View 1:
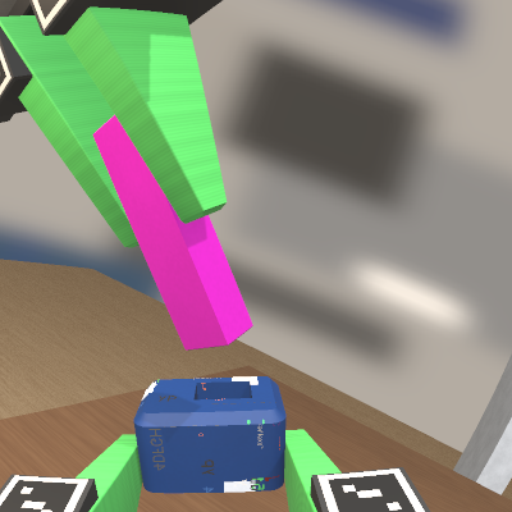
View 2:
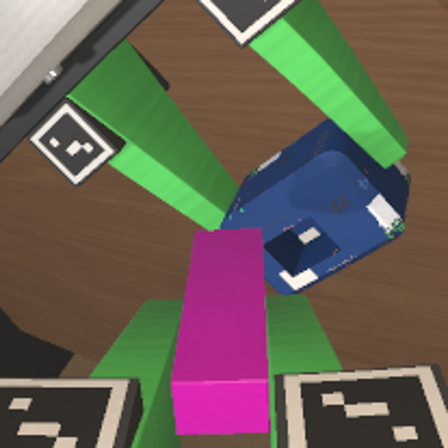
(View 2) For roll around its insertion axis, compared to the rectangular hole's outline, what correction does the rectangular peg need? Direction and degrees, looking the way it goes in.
Counterclockwise 39.2°
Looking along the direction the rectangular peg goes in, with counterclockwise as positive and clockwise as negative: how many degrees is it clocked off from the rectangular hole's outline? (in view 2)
-39.2°
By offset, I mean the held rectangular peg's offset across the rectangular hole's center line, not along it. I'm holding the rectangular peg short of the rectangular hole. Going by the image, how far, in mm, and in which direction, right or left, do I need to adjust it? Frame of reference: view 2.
14 mm, right
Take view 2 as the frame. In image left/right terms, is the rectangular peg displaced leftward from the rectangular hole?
Yes
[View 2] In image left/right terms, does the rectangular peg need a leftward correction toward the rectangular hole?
No
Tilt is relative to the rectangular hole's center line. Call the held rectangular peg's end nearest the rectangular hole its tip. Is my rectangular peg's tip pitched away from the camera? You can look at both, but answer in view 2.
Yes.
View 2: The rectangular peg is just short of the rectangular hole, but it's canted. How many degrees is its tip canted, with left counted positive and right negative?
+10.6°
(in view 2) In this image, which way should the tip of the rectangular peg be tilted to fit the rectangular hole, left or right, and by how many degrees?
Right, 10.6 degrees
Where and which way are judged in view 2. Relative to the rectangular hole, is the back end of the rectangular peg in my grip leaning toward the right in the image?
Yes
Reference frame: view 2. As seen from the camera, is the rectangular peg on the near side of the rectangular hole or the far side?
near
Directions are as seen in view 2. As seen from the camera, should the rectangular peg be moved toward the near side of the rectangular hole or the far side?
far
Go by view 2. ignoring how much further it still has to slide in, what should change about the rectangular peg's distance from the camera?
make it farther
